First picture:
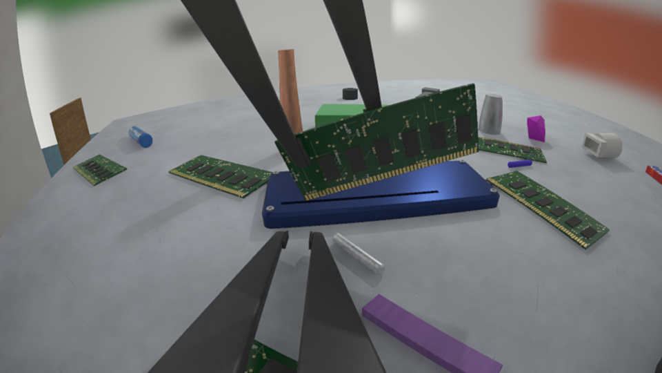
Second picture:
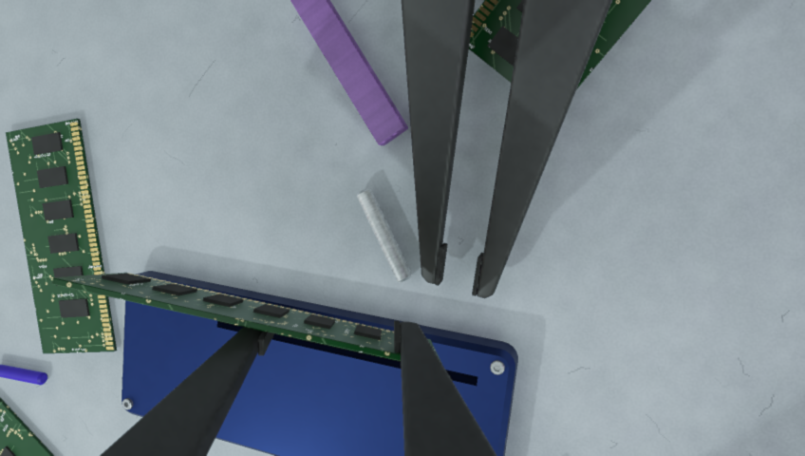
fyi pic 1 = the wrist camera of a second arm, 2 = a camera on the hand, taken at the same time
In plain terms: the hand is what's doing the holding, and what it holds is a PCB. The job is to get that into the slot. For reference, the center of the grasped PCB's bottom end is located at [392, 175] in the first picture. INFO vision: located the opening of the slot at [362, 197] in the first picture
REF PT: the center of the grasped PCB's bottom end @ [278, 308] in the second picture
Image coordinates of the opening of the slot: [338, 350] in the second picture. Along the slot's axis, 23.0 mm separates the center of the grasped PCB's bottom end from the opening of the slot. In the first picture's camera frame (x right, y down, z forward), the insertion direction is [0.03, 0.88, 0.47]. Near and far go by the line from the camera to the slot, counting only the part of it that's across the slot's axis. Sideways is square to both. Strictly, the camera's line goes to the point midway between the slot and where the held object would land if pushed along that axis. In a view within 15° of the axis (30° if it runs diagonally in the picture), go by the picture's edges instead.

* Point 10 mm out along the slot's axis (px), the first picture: [363, 183]
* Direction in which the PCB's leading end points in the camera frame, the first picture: [0.31, 0.72, 0.62]
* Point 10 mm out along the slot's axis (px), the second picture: [325, 359]
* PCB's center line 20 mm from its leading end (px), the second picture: [265, 315]
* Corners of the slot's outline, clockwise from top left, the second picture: [219, 319], [475, 375], [473, 385], [219, 327]
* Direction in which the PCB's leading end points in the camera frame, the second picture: [-0.03, 0.04, 1.00]
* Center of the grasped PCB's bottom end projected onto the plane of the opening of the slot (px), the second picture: [311, 292]
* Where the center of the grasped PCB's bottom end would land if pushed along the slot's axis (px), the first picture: [389, 212]
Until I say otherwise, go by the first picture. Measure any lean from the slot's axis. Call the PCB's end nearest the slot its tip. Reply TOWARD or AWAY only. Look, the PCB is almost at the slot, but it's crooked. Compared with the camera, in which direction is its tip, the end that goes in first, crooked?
AWAY
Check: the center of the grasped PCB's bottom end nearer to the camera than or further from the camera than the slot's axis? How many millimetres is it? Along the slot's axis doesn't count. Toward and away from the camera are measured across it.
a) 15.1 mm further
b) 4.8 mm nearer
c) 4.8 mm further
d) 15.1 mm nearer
d
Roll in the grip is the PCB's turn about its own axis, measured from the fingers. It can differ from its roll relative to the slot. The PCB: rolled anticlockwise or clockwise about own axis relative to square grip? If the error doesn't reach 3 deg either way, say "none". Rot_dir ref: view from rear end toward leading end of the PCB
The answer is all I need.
Clockwise
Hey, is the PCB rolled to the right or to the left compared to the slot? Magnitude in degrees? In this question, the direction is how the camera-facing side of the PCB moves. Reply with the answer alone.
5 deg left
